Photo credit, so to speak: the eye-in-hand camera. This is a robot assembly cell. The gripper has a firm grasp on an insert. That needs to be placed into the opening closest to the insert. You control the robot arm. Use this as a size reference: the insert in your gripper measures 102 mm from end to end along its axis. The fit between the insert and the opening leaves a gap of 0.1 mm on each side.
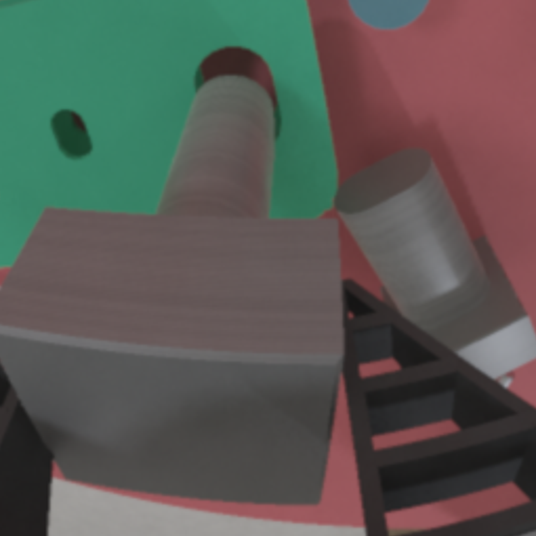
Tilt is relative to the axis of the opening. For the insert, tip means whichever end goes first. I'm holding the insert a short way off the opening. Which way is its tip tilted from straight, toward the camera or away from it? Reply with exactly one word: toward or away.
toward

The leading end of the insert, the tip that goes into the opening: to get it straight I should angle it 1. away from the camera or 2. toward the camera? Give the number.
1

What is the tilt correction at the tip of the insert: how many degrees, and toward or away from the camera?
4° away from the camera

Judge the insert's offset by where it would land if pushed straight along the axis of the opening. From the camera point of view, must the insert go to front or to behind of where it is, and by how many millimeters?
To front, 5.3 mm

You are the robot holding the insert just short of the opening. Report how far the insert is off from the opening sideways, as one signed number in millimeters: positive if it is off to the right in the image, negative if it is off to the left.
-1.2 mm

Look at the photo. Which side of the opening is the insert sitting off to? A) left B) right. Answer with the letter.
A

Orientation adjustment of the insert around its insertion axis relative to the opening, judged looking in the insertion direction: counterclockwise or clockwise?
counterclockwise

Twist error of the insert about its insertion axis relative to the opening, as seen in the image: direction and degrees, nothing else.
clockwise 10°

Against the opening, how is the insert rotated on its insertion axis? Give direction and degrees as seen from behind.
Clockwise 10°

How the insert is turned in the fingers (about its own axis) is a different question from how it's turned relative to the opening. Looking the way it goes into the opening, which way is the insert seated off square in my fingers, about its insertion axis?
Clockwise

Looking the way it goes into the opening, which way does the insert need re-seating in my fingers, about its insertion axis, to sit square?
Counterclockwise

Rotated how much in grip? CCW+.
-10°

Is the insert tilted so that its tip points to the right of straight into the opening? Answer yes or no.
yes

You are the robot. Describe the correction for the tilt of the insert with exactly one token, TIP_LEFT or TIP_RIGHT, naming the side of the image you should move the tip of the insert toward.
TIP_LEFT

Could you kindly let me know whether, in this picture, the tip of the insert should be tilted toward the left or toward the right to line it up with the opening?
The tip should be tilted toward the left.
